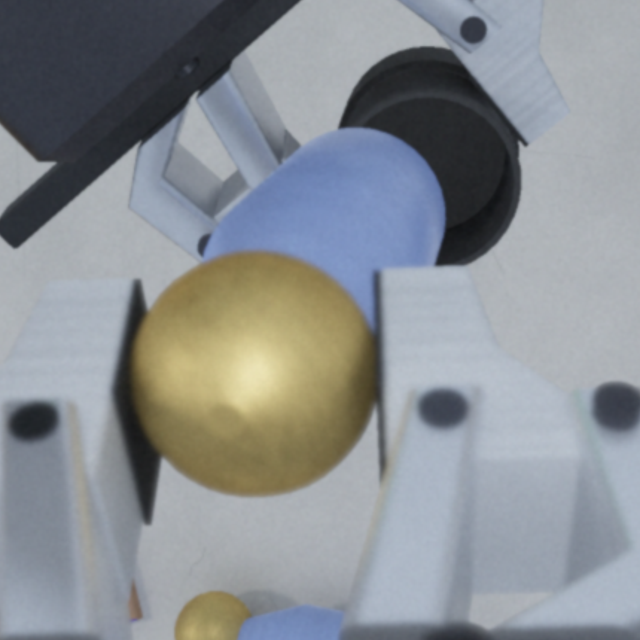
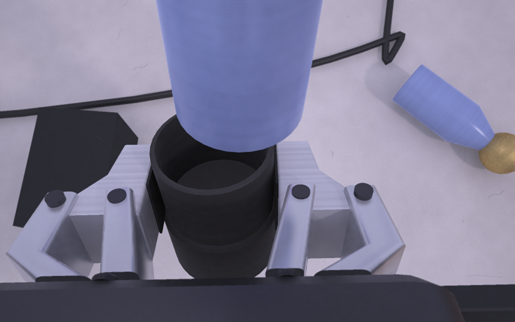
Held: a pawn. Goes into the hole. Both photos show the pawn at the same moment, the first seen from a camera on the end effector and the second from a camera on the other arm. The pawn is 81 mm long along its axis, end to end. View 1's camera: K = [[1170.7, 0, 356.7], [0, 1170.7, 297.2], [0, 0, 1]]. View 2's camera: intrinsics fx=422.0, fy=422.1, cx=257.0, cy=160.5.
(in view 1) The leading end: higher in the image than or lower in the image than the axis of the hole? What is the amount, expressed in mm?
0.3 mm lower
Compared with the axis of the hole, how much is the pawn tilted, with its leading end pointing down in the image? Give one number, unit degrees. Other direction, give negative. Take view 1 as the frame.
1
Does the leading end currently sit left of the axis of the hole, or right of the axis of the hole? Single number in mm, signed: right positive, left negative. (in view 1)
-10.8
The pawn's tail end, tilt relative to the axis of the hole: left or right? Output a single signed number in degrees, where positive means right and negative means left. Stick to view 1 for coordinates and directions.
-5
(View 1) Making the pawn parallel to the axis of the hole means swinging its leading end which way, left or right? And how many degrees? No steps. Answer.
5° left
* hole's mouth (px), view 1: [426, 184]
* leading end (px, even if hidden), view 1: [357, 214]
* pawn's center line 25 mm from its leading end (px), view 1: [330, 257]
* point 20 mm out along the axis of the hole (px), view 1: [427, 214]
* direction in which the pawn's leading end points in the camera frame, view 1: [0.15, -0.29, 0.94]
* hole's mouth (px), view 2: [211, 143]
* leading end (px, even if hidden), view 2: [239, 102]
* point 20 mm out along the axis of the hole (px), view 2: [202, 83]
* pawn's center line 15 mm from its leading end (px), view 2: [239, 46]
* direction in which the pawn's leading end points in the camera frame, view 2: [-0.03, 0.59, 0.81]
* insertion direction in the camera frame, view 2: [0.02, 0.65, 0.76]
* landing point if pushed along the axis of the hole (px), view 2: [244, 162]
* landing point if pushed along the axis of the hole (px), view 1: [363, 185]
